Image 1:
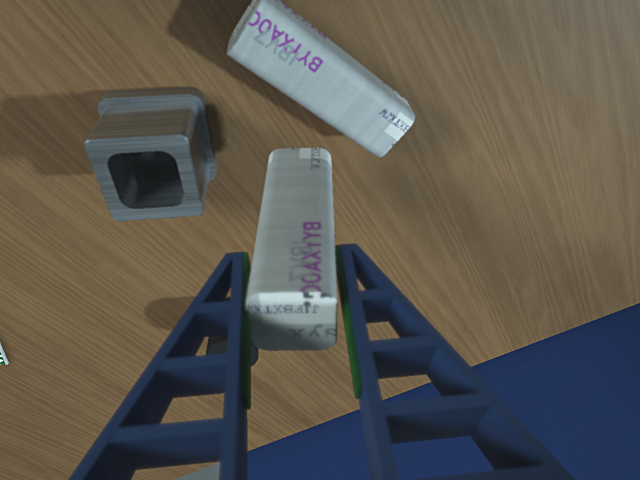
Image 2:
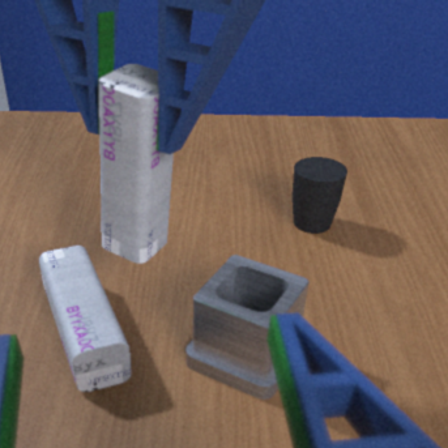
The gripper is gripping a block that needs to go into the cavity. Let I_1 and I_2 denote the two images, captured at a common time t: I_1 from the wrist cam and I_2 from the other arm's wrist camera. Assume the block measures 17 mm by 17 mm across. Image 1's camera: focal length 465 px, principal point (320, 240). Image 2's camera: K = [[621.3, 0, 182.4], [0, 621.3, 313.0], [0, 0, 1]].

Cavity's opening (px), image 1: (147, 181)
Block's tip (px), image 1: (300, 174)
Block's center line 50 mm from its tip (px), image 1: (293, 309)
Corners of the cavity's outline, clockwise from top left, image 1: (103, 154), (173, 150), (187, 205), (123, 210)
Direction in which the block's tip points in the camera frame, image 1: [0.00, -0.64, 0.77]
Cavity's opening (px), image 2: (252, 288)
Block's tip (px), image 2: (134, 243)
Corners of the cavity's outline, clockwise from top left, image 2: (238, 263), (292, 281), (266, 315), (210, 294)
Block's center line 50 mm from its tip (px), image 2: (139, 93)
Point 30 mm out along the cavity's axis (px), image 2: (260, 199)
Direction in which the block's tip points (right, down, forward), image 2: [-0.08, 0.72, 0.69]
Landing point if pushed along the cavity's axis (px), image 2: (134, 245)
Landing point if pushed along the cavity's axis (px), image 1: (300, 173)
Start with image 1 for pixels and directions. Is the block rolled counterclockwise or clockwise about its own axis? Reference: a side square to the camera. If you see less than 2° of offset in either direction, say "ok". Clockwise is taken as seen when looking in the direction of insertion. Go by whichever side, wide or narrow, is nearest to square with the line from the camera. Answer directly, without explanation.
Counterclockwise
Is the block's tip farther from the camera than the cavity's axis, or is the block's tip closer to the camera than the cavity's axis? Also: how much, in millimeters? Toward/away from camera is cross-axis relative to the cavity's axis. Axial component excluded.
Closer, 10 mm
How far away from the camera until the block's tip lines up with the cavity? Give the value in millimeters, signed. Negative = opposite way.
10
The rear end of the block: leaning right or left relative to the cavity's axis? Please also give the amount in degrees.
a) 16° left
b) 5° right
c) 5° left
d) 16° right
c
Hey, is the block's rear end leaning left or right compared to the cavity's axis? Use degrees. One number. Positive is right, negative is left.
-5
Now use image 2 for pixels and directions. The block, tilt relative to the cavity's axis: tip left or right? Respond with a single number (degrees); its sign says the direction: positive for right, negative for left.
-4
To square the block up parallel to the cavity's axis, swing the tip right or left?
Right
